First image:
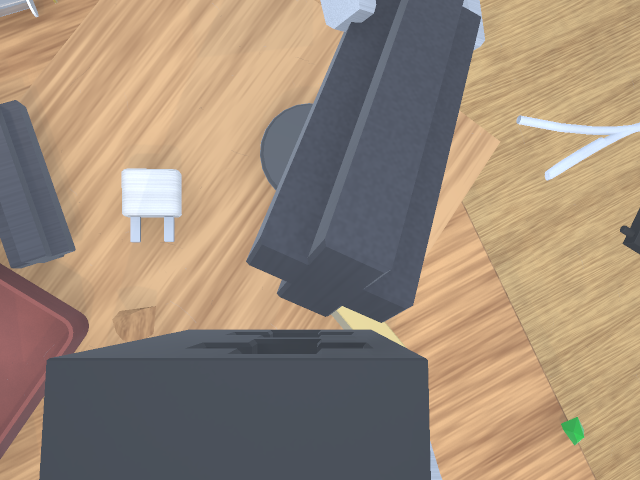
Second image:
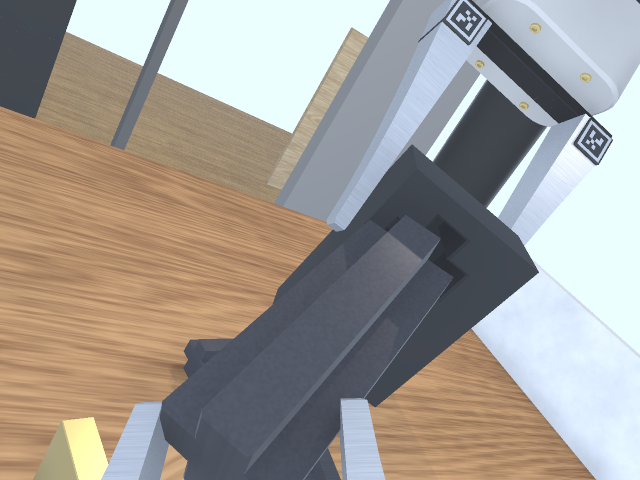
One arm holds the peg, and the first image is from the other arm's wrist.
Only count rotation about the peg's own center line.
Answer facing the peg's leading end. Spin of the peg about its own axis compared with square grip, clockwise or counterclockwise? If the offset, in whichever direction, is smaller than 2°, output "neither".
counterclockwise
